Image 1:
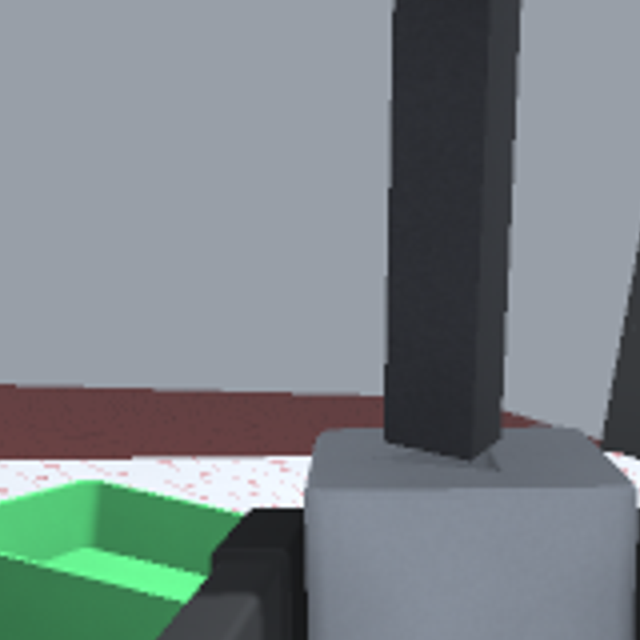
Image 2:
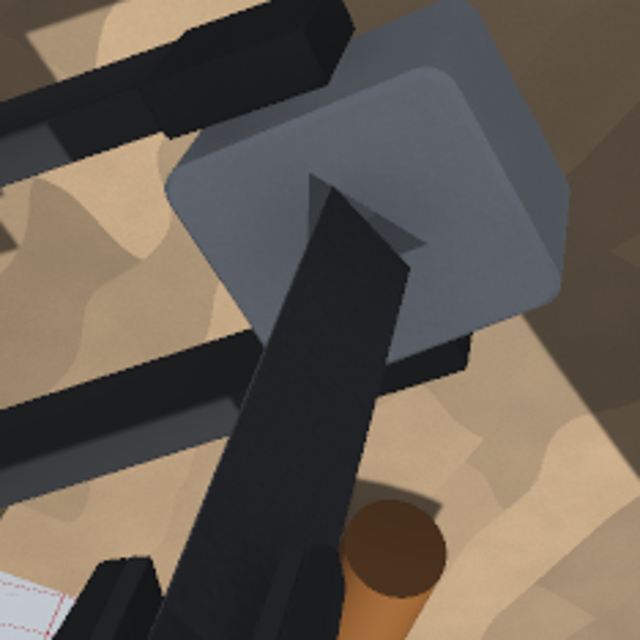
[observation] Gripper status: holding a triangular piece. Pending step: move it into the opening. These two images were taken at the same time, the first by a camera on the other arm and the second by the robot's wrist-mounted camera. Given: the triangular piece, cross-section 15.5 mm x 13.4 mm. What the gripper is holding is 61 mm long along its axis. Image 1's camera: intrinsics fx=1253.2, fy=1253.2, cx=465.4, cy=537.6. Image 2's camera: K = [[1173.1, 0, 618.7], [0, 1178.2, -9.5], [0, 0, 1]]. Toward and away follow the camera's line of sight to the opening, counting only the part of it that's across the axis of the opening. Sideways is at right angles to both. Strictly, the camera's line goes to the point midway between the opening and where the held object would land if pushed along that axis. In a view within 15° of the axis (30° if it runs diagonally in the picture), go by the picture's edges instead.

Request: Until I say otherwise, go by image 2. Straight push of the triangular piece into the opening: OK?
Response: No. Roll the triangular piece 19° counterclockwise, as seen from its tail end. Then push it straight in.
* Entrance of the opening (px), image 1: [451, 457]
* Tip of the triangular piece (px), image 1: [451, 448]
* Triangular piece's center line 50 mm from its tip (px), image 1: [467, 16]
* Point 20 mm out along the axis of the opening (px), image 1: [451, 293]
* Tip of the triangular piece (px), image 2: [346, 242]
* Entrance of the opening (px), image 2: [348, 237]
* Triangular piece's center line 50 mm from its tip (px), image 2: [230, 570]
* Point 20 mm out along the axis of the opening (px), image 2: [308, 335]
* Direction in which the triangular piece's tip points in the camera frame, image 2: [-0.01, -0.39, 0.92]
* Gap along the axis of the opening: 0.001 m
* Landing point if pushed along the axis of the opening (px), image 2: [347, 238]
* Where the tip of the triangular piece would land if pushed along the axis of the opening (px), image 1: [451, 457]

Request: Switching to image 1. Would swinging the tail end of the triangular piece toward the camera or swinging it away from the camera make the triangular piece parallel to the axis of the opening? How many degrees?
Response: 0°

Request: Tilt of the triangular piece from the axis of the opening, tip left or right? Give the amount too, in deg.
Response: Left, 2°
